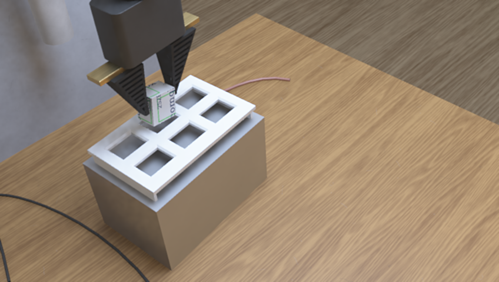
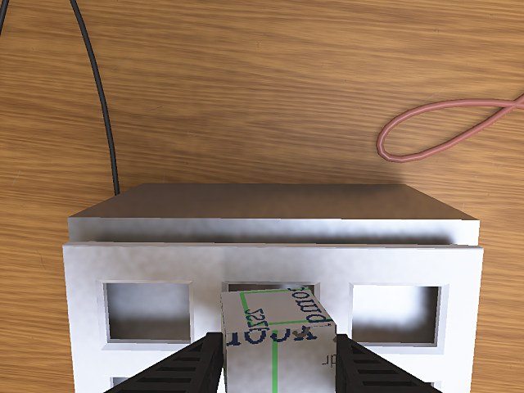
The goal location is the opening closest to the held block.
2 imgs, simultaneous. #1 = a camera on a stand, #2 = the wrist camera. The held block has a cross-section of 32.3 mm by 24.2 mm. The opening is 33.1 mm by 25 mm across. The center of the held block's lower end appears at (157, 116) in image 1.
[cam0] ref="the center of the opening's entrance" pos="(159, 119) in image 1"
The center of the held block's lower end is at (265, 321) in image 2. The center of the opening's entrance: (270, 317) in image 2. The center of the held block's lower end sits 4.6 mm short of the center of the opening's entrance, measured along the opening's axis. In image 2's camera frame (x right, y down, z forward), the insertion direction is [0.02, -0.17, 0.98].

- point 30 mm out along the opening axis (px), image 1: (155, 97)
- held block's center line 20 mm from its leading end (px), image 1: (156, 100)
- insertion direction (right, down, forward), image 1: [0.05, 0.72, 0.69]
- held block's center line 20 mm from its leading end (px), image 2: (274, 346)
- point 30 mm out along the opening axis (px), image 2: (269, 362)
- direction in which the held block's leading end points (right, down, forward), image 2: [-0.16, -0.12, 0.98]
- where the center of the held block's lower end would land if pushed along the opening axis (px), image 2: (265, 315)
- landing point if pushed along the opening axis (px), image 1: (158, 120)
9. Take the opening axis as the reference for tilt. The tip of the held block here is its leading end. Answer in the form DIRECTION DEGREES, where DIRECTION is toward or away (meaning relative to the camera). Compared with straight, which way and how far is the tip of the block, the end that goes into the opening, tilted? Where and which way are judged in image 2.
away 4
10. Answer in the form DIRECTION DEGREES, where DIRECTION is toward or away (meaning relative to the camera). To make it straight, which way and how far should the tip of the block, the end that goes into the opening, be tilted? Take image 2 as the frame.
toward 4
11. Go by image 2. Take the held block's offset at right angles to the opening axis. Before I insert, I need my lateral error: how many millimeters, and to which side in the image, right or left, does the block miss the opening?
2.0 mm, left
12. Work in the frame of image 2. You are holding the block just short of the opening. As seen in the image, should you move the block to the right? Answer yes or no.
Yes
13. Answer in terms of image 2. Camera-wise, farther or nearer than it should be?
Nearer
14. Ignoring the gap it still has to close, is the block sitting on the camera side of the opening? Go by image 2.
Yes
